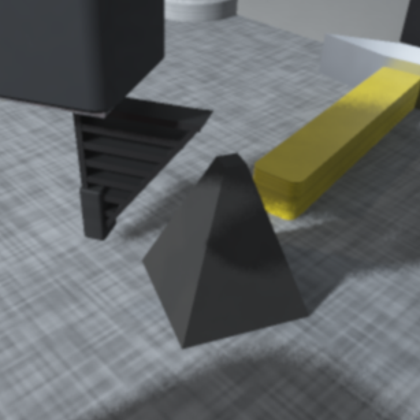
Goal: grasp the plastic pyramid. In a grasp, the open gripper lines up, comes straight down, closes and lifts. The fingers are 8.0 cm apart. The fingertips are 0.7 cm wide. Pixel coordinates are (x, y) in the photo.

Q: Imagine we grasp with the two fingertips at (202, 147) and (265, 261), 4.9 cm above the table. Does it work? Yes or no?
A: Yes
